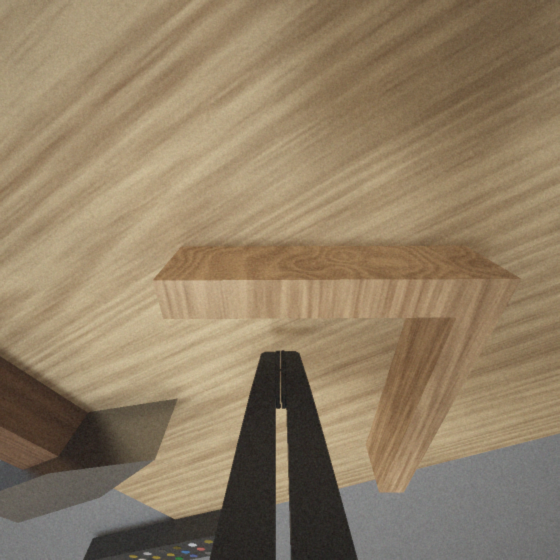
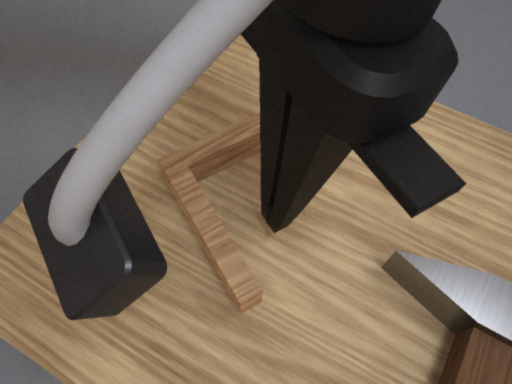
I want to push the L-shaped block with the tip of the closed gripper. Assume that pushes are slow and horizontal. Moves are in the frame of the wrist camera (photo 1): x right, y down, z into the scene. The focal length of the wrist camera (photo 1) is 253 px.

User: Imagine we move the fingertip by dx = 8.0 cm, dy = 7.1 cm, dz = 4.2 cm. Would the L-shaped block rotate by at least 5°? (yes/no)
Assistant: yes

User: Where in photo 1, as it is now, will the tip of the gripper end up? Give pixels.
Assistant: (414, 455)

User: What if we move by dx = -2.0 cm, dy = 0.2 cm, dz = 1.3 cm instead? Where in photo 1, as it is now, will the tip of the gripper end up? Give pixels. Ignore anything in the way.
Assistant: (238, 353)
